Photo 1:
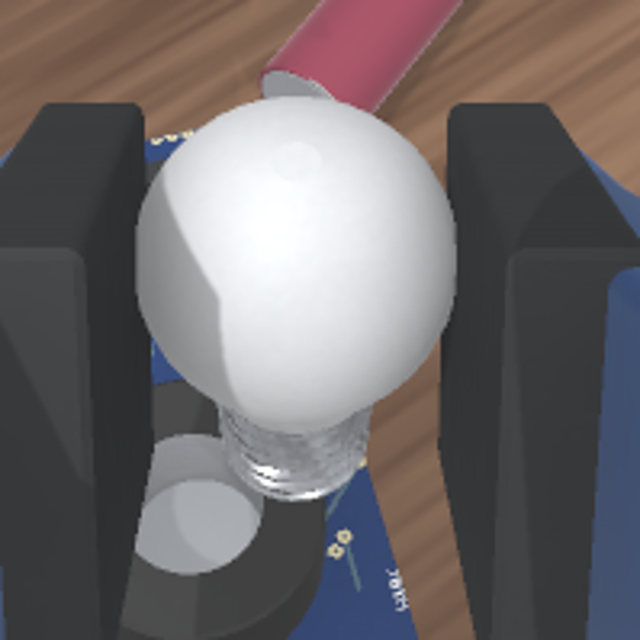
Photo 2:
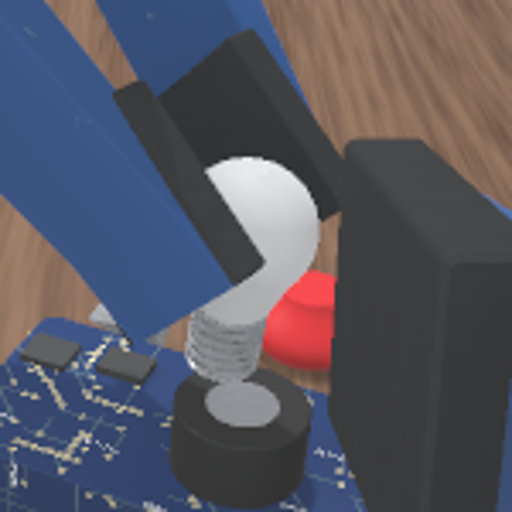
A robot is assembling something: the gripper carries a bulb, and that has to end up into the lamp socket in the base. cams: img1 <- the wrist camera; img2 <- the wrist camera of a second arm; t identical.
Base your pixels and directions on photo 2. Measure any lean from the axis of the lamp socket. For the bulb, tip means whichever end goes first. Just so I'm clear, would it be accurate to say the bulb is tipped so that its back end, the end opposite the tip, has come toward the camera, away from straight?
Yes
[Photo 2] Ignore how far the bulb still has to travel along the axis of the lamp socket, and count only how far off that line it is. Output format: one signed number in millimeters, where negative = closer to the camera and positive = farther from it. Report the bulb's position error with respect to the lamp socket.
-8.1
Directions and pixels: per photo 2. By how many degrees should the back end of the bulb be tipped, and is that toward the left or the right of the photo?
5°, toward the left.
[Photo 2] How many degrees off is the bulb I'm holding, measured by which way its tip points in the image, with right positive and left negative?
-5°
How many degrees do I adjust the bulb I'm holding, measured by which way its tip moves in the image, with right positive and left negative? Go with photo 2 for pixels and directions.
5°
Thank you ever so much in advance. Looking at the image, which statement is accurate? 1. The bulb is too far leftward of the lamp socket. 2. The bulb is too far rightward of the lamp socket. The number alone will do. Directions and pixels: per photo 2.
1
